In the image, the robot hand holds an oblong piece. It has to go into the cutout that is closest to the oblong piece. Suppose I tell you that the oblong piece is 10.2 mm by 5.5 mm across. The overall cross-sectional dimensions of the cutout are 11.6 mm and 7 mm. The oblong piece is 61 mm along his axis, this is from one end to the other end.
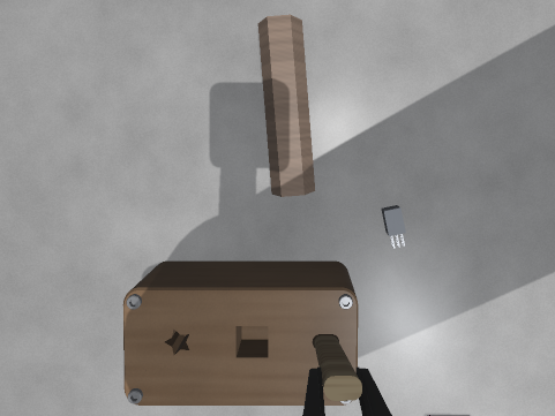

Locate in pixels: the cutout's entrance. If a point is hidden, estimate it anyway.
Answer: [325, 342]
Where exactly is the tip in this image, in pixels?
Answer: [326, 342]
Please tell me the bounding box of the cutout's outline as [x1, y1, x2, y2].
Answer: [312, 334, 339, 350]
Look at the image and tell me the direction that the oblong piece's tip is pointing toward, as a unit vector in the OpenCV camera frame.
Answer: [-0.01, 0.35, 0.94]
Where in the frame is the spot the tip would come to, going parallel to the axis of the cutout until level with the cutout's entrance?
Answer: [326, 341]
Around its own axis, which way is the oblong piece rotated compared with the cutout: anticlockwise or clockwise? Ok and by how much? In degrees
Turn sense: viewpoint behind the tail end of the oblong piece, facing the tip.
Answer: 0 deg
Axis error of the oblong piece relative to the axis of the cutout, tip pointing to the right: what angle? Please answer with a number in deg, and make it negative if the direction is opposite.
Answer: -3
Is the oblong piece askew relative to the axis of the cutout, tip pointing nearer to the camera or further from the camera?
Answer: further
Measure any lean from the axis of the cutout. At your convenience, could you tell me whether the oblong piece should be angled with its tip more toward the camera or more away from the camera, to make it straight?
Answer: Toward
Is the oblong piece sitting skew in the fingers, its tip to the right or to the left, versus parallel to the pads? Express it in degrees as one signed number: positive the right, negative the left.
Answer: -1
